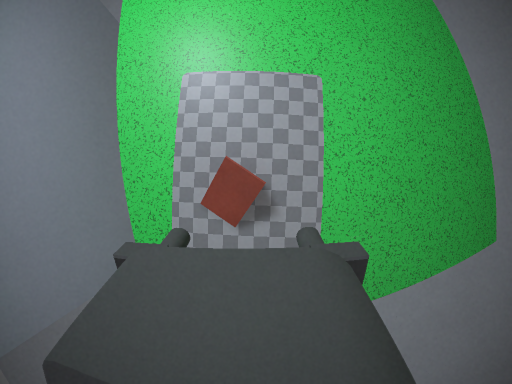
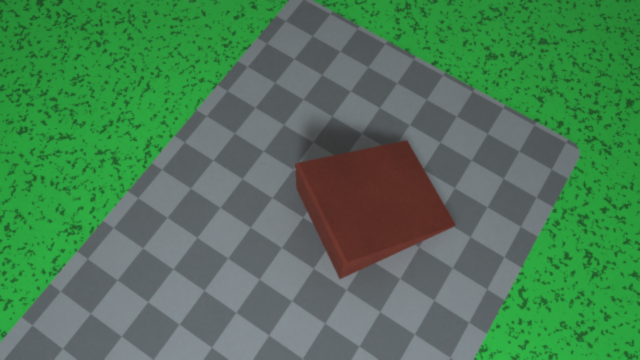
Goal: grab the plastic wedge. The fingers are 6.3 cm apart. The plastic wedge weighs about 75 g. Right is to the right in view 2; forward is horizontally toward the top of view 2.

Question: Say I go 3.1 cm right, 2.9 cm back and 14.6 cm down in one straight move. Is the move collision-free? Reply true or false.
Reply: true
